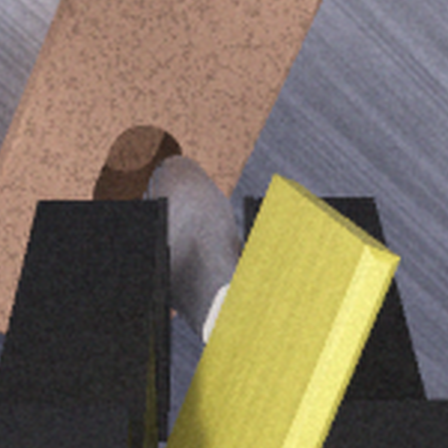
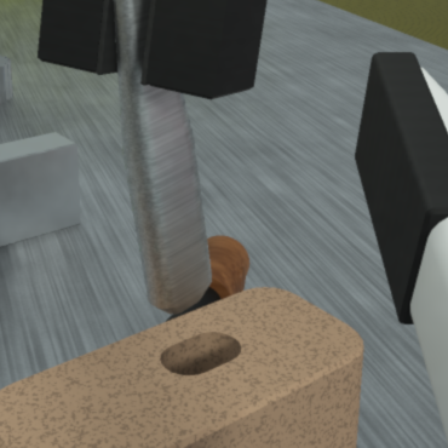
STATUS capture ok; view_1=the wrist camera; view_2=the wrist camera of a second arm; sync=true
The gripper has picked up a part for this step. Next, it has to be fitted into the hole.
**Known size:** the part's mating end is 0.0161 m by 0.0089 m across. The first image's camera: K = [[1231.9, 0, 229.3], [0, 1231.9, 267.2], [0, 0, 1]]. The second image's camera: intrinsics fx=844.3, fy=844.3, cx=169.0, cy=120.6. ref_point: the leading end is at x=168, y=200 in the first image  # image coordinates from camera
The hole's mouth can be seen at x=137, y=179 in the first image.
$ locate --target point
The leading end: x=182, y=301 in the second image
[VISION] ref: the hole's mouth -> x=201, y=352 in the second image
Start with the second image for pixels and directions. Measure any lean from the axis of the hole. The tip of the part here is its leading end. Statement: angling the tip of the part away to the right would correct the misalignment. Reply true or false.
false

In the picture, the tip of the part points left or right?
right

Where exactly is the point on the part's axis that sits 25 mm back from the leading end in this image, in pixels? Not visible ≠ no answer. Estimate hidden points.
x=168, y=209

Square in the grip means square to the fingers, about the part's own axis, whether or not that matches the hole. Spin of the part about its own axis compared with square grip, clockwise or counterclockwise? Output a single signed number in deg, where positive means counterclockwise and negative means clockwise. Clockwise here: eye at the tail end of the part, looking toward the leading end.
-22.2

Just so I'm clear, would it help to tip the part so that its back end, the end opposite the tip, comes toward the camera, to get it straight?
No

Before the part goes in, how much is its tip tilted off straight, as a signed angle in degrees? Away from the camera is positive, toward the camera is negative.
+8.8°

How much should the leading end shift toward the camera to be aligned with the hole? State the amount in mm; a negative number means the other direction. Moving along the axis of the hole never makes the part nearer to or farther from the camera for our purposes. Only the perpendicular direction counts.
2.1

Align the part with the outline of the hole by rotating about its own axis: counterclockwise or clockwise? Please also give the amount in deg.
clockwise, 1.6 degrees

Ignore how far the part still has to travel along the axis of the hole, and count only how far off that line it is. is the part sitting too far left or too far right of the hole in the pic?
too far left

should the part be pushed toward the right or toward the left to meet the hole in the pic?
toward the right

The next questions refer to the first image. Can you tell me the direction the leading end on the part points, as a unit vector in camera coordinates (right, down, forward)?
[-0.12, -0.20, 0.97]

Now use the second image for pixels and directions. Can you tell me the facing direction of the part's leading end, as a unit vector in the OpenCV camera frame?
[0.13, 0.88, 0.45]

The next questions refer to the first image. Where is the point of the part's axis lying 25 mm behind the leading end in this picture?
x=181, y=225

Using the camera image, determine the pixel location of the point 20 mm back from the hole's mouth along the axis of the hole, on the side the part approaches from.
x=140, y=219

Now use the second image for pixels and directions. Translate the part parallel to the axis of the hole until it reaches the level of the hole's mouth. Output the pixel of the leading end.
x=182, y=347

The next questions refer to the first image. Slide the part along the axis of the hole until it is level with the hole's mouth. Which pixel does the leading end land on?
x=165, y=177

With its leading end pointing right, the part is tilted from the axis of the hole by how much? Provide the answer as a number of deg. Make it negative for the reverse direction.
-2.6
